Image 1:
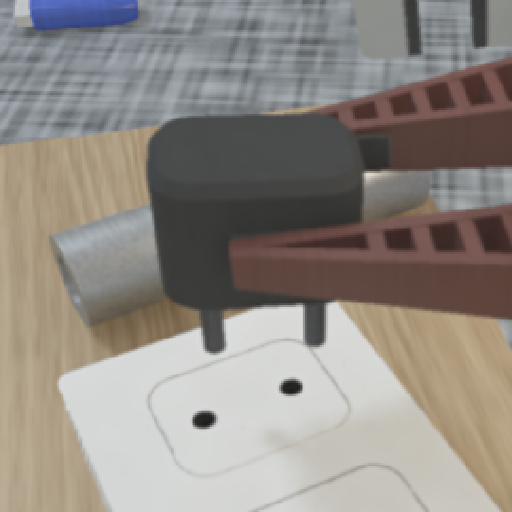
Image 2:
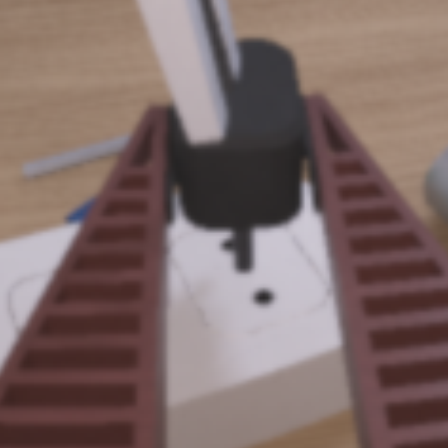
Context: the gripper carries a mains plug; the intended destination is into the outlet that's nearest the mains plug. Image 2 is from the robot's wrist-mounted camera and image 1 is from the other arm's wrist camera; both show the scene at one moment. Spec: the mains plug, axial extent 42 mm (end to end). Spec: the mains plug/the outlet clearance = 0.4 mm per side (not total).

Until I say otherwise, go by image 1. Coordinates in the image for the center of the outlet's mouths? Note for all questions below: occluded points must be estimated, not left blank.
x=248, y=403

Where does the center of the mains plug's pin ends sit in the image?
x=265, y=345

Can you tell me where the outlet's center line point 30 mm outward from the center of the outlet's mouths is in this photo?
x=231, y=288

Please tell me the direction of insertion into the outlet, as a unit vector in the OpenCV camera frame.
[-0.01, 0.67, 0.74]

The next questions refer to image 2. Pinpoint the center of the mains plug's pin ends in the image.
x=241, y=235

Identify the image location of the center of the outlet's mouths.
x=247, y=270

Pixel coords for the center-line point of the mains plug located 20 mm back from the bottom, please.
x=239, y=168

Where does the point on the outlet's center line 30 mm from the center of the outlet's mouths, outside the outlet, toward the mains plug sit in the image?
x=239, y=172

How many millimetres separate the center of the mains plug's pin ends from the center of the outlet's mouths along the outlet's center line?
16 mm

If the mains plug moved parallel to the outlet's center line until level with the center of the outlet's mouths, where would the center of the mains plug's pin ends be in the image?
x=245, y=285

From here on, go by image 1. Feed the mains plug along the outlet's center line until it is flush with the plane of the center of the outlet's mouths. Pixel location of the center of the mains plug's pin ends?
x=272, y=403

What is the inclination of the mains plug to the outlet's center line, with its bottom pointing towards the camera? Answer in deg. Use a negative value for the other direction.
1.5

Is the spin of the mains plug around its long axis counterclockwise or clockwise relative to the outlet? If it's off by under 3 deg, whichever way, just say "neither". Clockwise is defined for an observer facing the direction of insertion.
clockwise

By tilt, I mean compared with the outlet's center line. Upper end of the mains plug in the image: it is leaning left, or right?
right

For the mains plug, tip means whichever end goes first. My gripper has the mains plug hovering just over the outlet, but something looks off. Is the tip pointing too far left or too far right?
Too far left.
